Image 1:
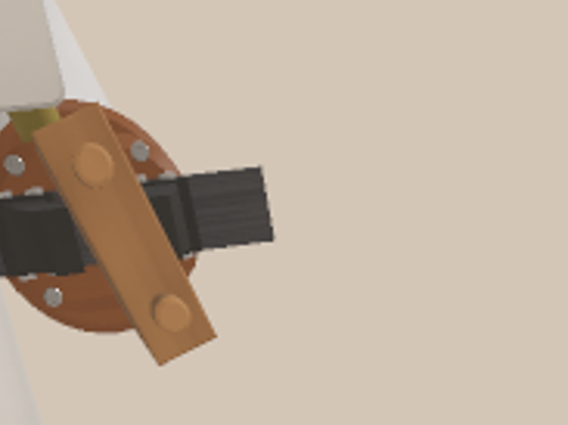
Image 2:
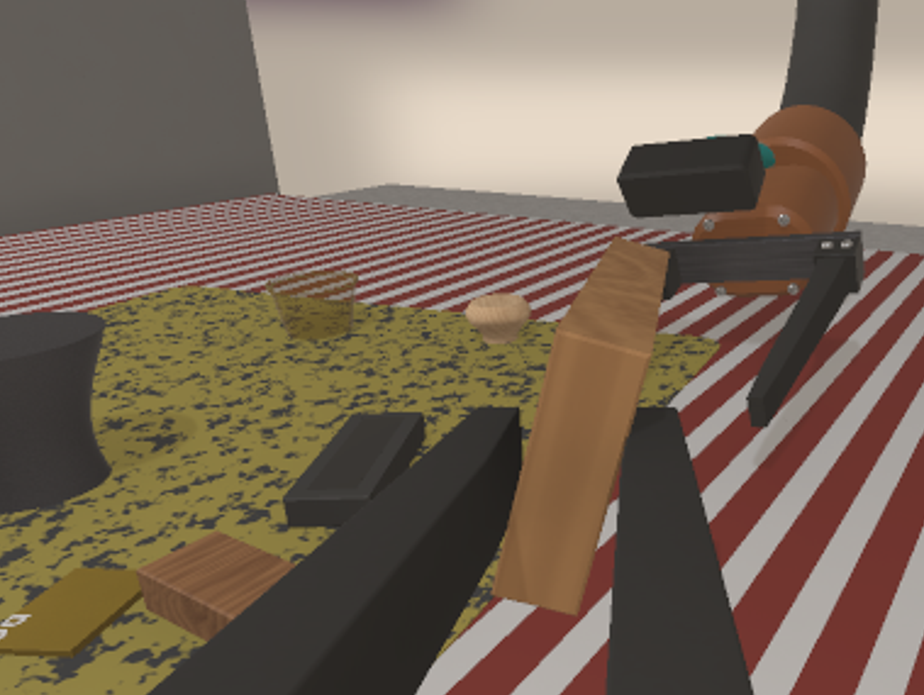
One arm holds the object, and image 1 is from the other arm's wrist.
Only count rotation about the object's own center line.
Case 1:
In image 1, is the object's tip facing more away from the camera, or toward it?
Toward
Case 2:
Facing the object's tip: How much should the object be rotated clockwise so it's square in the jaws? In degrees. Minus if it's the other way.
+16
